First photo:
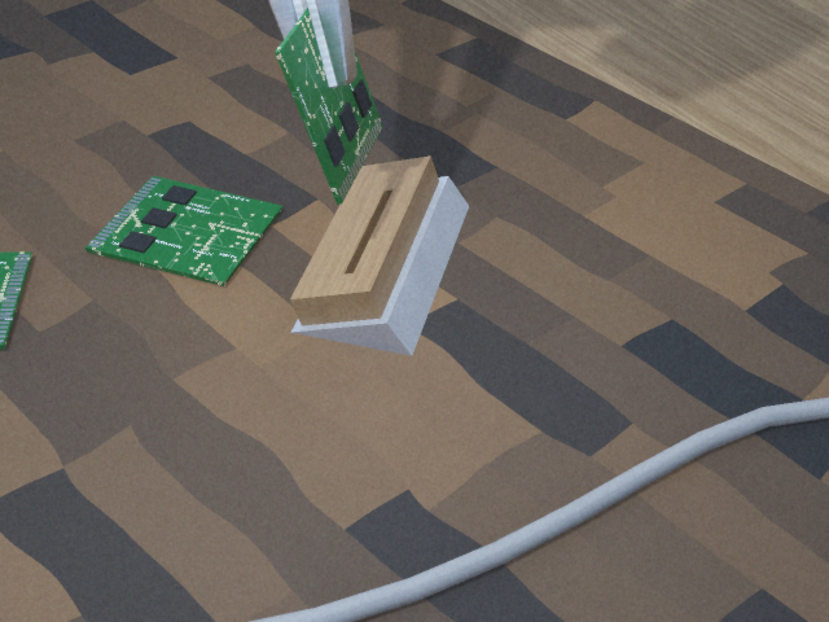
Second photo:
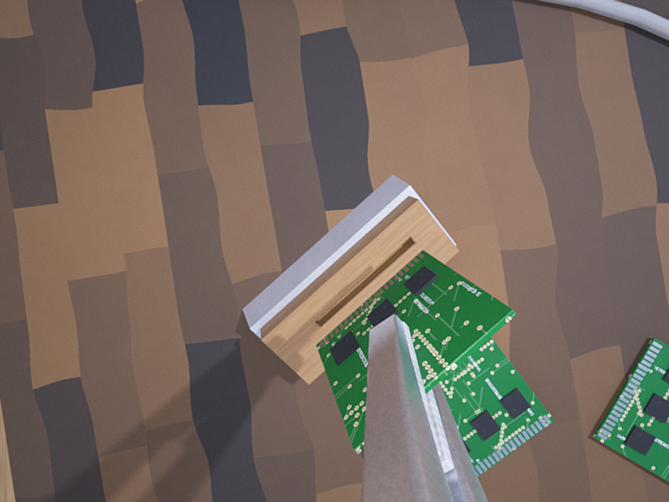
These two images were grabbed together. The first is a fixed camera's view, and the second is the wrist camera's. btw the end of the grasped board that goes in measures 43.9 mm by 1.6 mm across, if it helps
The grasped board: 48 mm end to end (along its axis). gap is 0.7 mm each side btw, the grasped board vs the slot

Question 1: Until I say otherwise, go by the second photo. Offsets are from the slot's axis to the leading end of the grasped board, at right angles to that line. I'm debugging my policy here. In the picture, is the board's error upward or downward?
Upward
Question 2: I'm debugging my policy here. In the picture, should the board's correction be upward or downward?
Downward
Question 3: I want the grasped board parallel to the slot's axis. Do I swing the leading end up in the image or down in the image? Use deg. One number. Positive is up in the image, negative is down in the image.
-1
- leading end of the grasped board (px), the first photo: (361, 164)
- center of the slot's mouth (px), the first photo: (369, 229)
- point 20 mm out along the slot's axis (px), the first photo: (347, 173)
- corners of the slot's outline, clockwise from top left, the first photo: (383, 189), (392, 188), (352, 272), (343, 273)
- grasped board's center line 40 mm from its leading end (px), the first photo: (313, 42)
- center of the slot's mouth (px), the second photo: (365, 282)
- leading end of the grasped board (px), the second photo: (370, 299)
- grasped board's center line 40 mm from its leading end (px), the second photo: (420, 363)
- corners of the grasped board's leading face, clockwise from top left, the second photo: (316, 344), (421, 250), (424, 253), (319, 347)
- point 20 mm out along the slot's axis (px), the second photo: (382, 303)
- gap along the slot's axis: 21.6 mm
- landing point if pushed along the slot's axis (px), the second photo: (353, 277)
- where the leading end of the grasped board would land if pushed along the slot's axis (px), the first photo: (383, 224)
